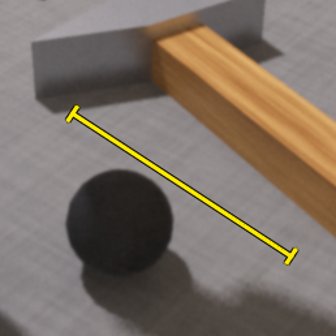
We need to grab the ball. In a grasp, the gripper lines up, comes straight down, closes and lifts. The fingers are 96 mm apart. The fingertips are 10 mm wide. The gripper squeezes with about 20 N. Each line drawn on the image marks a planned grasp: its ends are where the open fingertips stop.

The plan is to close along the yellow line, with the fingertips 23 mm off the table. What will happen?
The fingers miss it, and close on air.
